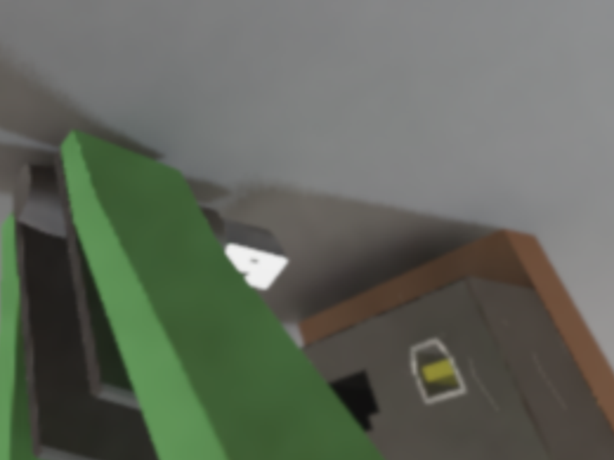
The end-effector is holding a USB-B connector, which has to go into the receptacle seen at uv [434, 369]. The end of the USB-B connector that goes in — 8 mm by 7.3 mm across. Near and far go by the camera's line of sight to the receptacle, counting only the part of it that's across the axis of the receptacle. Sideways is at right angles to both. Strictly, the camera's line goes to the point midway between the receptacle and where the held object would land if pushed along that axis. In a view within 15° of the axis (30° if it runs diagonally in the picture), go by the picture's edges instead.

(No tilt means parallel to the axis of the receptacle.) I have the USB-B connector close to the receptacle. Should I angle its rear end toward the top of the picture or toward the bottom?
Bottom

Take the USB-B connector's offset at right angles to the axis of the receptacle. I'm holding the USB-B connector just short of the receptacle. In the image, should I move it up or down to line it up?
down

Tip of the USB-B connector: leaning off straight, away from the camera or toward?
Toward

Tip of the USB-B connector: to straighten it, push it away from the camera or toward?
Away

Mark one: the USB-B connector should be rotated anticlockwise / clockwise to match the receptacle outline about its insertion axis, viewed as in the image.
clockwise
